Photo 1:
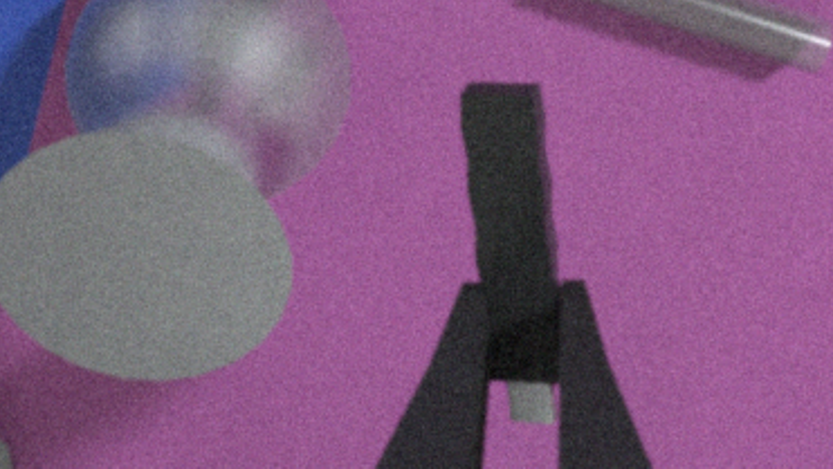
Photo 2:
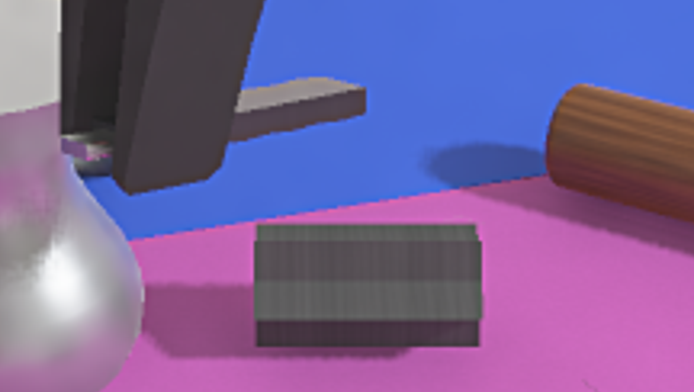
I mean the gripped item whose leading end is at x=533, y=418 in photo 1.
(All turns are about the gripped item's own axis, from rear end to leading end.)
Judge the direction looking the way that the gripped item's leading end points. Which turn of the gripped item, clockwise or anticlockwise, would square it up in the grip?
anticlockwise
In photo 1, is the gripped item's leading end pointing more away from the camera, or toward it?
away
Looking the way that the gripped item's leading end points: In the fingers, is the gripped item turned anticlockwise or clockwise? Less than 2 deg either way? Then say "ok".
clockwise
